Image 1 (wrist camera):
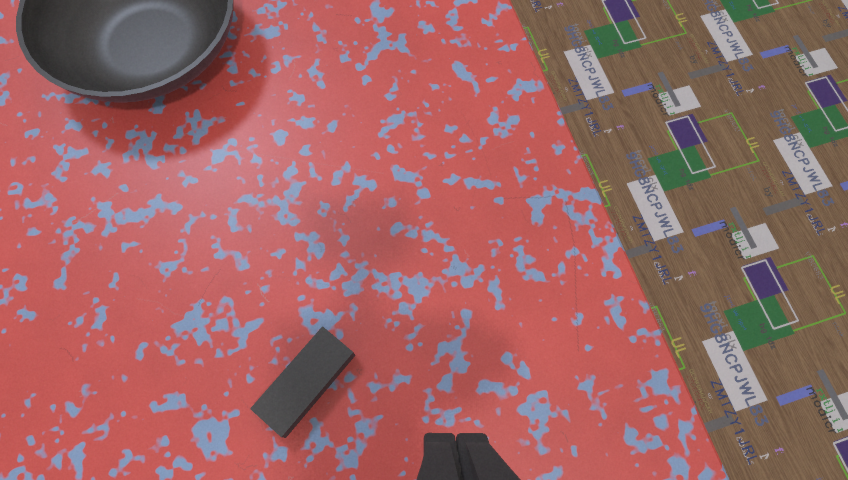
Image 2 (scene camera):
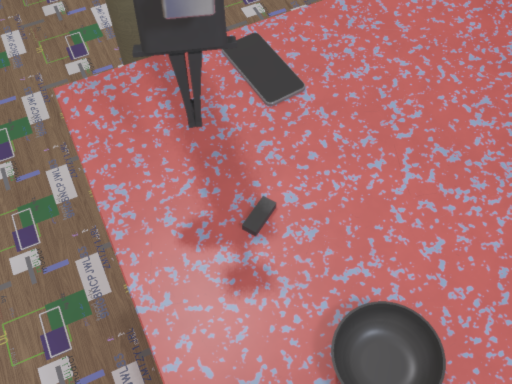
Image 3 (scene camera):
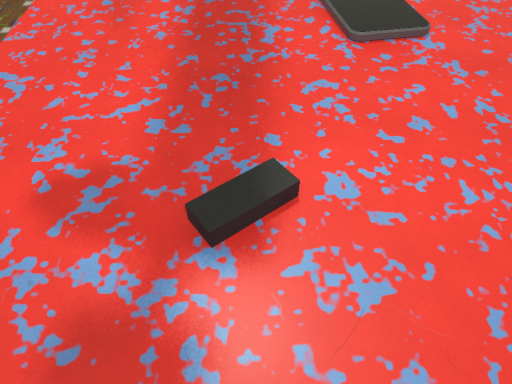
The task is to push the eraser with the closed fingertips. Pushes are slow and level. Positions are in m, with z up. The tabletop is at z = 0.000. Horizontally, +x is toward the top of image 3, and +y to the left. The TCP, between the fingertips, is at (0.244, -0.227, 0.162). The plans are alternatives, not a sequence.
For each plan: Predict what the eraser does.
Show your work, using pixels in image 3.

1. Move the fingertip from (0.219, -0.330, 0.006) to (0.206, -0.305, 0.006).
Center of mass: (244, 199)
Path: (332, 166) to (287, 184)
Looking along the push, its line passes 0.001 m left of the center of mass.
That leaves almost no lever to turn it.
Answer: It slides along with almost no turn.

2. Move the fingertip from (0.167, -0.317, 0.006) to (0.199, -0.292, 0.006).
Center of mass: (244, 199)
Path: (317, 247) to (261, 193)
Looking along the push, its line passes 0.010 m right of the center of mass.
Pushing on the right turns it counterclockwise.
Answer: It slides, and turns counterclockwise by about 35° (seen from above).

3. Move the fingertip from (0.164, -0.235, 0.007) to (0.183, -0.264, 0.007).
Center of mass: (244, 199)
Path: (132, 249) to (202, 217)
The line of the push goes through the center of mass.
That leaves almost no lever to turn it.
Answer: It slides along with almost no turn.

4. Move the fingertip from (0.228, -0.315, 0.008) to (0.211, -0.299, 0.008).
Center of mass: (244, 199)
Path: (302, 152) to (274, 174)
The line of the push goes through the center of mass.
That leaves almost no lever to turn it.
Answer: It slides along with almost no turn.

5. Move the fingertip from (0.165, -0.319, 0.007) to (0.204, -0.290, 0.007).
Center of mass: (244, 199)
Path: (324, 248) to (257, 184)
Looking along the push, its line passes 0.011 m right of the center of mass.
Pushing on the right turns it counterclockwise.
Answer: It slides, and turns counterclockwise by about 45° (seen from above).

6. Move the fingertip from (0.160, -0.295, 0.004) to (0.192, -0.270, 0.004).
Center of mass: (244, 199)
Path: (268, 261) to (218, 205)
Looking along the push, its line passes 0.012 m left of the center of mass.
Pushing on the left turns it clockwise.
Answer: It slides, and turns clockwise by about 50° (seen from above).

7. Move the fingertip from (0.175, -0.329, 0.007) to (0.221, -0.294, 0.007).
Center of mass: (244, 199)
Path: (343, 231) to (264, 161)
Looking along the push, its line passes 0.024 m right of the center of mass.
Pushing on the right turns it counterclockwise.
Answer: It slides, and turns counterclockwise by about 50° (seen from above).

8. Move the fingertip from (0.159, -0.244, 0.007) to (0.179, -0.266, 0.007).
Center of mass: (244, 199)
Path: (151, 261) to (205, 224)
The line of the push goes through the center of mass.
That leaves almost no lever to turn it.
Answer: It slides along with almost no turn.
